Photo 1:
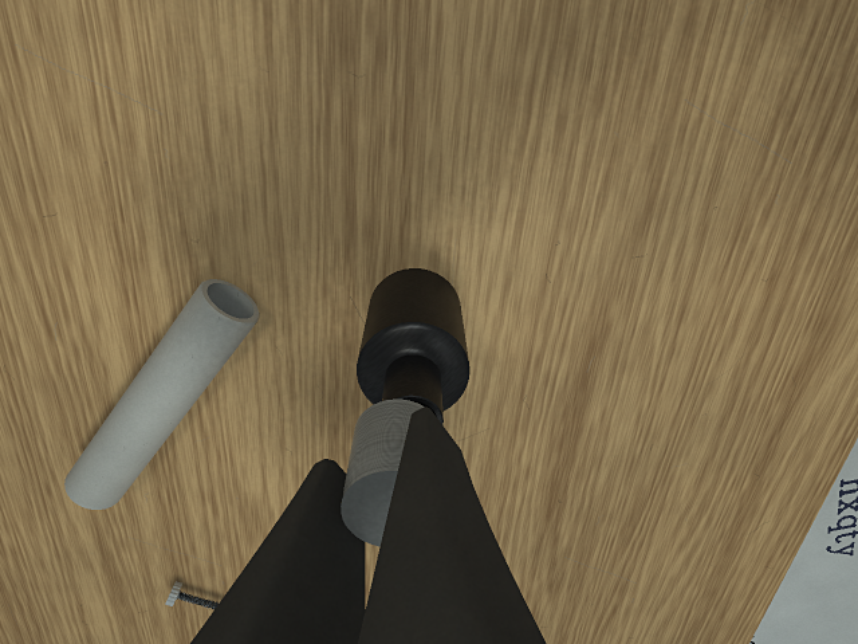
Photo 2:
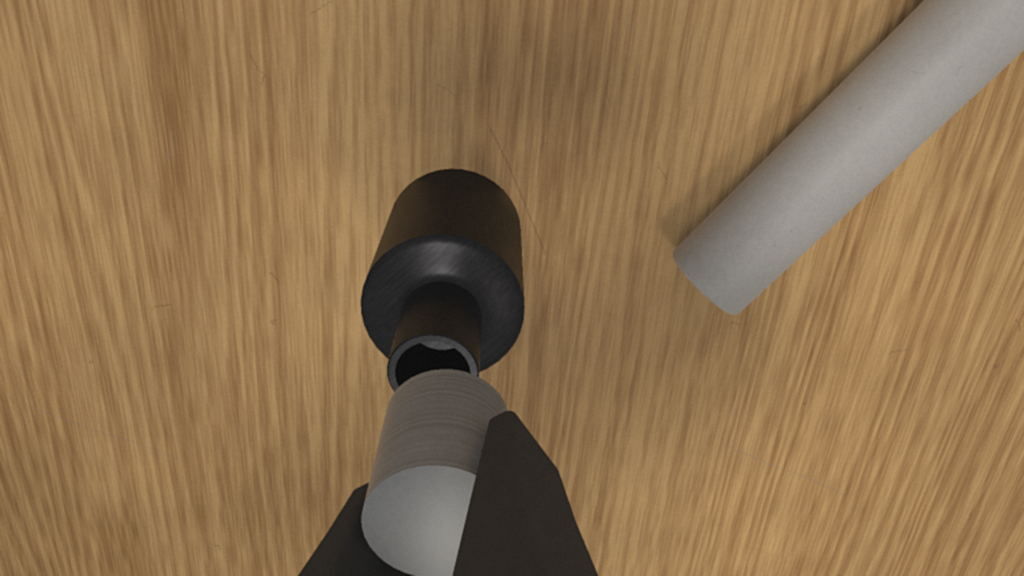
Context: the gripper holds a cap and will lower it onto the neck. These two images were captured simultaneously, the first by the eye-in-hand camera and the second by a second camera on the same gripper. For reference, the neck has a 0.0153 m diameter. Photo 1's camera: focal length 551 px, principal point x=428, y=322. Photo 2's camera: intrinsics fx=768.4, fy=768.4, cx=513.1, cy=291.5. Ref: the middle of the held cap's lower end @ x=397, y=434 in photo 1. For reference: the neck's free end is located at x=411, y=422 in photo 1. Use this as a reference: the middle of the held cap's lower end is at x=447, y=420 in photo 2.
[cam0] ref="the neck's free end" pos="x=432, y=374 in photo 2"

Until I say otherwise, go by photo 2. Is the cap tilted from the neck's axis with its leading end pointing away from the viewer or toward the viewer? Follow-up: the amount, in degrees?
0°

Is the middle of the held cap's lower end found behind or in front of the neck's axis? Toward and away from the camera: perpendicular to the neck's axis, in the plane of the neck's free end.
behind

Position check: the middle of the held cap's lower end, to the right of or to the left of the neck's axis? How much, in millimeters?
3.3 mm right

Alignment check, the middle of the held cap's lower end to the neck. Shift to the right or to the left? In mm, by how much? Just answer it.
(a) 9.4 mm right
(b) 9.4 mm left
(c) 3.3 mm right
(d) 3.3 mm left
d
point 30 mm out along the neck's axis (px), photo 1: x=408, y=518
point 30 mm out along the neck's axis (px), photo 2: x=413, y=499
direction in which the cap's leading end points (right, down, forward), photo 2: [-0.01, -0.45, 0.89]
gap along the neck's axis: 8.6 mm
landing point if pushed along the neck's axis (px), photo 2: x=451, y=390
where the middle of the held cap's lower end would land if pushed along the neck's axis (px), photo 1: x=399, y=411
